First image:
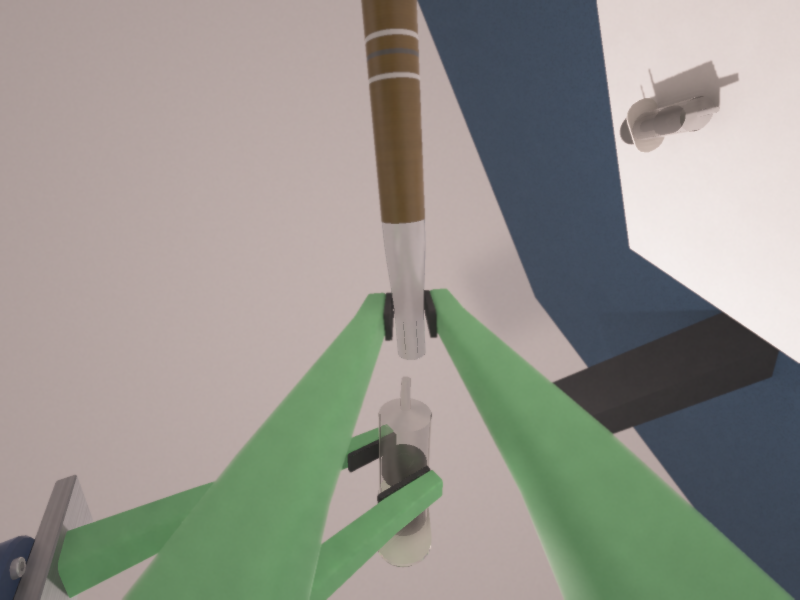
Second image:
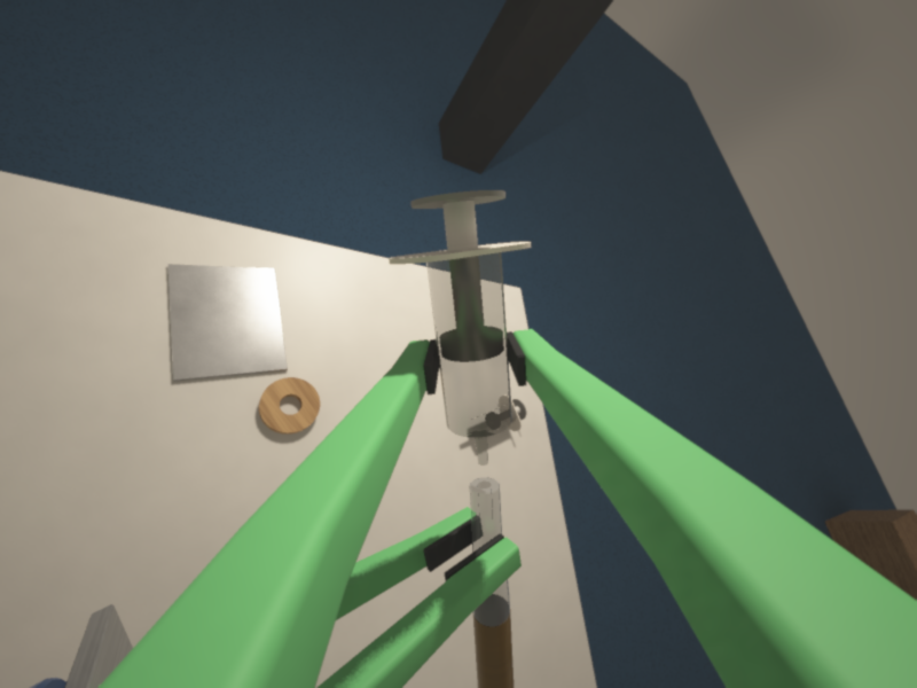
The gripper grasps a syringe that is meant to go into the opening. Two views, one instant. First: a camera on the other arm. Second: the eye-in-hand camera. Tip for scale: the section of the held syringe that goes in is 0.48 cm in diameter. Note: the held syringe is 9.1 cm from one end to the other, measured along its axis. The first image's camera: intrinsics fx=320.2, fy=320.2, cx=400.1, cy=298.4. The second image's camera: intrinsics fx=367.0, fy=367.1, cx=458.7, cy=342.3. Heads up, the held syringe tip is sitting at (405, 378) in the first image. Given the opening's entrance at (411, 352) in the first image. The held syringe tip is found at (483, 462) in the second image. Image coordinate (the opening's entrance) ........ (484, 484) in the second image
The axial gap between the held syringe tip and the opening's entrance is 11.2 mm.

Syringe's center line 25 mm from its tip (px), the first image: (404, 428)
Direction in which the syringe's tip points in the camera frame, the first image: [0.01, -0.95, -0.30]
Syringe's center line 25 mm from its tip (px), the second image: (477, 399)
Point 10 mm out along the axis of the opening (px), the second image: (483, 460)
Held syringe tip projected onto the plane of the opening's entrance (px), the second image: (484, 490)
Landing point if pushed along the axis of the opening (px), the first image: (404, 356)
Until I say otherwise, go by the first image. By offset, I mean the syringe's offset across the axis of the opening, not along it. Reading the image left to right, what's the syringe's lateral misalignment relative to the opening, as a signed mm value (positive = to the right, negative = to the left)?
-3.2 mm
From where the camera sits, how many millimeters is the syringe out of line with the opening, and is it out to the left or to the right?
3.2 mm, to the left
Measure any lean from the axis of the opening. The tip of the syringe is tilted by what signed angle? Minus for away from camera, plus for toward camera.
-6°
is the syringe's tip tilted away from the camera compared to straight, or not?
yes
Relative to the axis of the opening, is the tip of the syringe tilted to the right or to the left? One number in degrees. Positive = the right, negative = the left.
5
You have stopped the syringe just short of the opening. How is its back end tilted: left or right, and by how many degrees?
Left, 5°
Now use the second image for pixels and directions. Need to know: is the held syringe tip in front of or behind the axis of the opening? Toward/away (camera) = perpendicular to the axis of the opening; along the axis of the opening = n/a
In front
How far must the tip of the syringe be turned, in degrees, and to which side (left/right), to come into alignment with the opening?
2 degrees, left
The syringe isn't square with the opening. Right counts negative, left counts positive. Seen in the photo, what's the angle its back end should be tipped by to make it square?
-2°
